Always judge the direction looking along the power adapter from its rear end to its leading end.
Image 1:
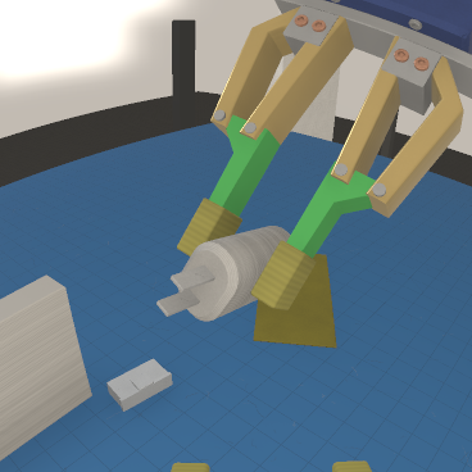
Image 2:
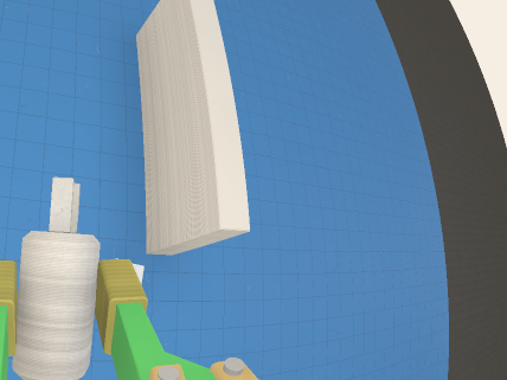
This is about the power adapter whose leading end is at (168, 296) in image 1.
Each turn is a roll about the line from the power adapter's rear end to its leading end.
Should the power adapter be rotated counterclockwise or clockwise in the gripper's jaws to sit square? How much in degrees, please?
clockwise, 15°
